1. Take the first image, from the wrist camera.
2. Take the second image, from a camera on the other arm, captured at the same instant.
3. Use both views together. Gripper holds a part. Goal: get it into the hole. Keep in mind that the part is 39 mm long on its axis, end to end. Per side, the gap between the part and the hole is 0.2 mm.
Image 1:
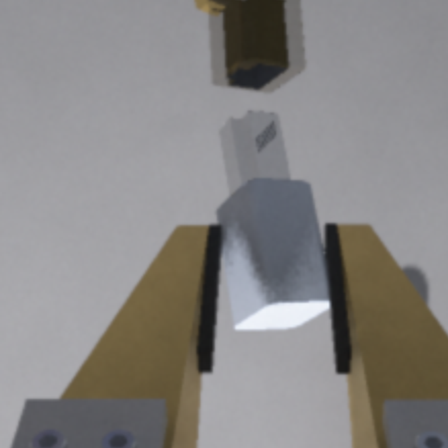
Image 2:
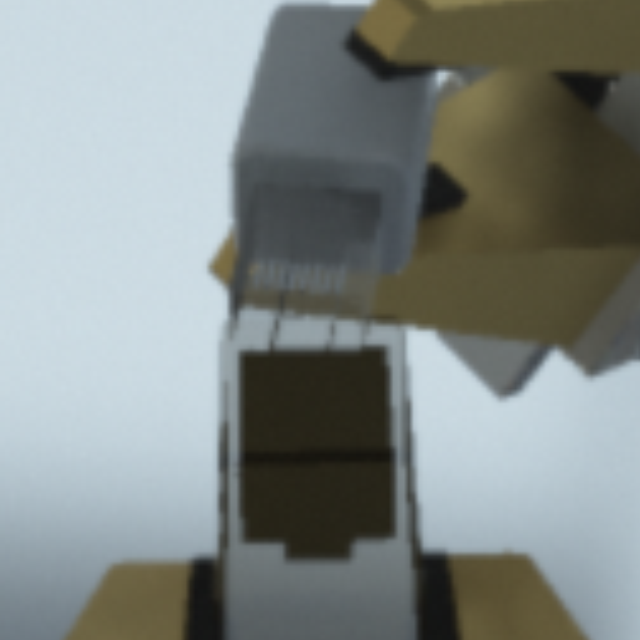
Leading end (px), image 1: [249, 125]
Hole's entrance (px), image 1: [258, 77]
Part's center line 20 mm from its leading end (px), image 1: [266, 220]
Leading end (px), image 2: [296, 323]
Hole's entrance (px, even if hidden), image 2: [314, 381]
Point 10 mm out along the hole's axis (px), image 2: [312, 304]
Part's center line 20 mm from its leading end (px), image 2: [327, 181]
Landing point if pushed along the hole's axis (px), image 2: [297, 398]
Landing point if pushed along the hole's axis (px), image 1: [246, 78]

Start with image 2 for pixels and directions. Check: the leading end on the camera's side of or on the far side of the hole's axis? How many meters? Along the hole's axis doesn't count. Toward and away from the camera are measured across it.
0.0019 m to the far side

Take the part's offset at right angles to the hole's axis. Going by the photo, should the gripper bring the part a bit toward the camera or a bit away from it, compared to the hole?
A bit toward the camera, 1.9 mm.

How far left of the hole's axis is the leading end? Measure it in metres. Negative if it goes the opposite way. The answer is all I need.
0.0014

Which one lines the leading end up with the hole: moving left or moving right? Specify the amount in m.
0.0014 m right

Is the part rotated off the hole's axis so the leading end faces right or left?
Left

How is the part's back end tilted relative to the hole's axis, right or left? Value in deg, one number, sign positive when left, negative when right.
-9

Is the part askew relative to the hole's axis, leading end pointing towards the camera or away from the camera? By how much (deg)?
2° away

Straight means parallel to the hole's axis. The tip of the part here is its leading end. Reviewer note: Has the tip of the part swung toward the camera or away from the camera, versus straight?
The tip has swung 2° away from the camera.
